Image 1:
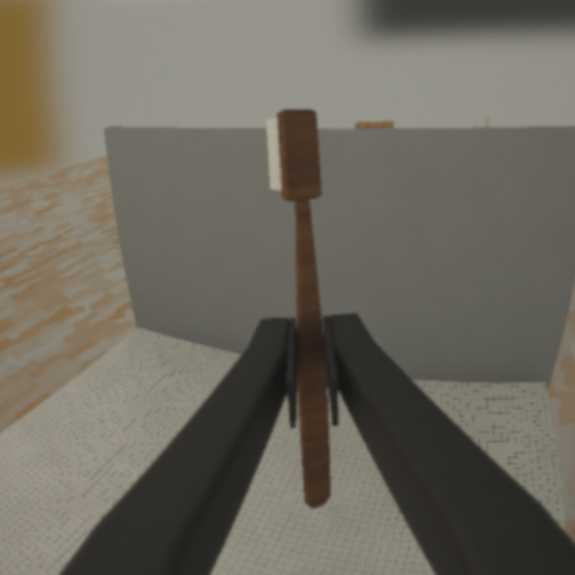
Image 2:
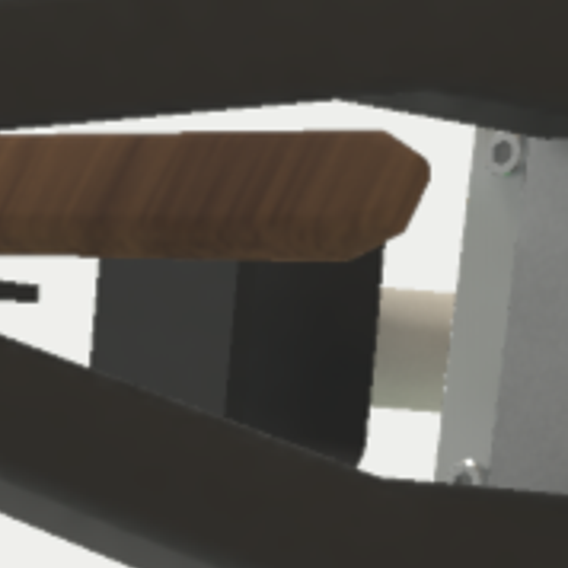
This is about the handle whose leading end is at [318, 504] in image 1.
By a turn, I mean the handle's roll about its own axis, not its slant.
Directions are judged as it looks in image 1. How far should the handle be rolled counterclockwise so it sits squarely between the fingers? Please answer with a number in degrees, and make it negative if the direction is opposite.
-30
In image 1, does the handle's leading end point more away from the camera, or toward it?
Away
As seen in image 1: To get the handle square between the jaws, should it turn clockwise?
Yes
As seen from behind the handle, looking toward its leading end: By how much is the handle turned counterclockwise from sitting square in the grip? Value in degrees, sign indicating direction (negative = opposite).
30
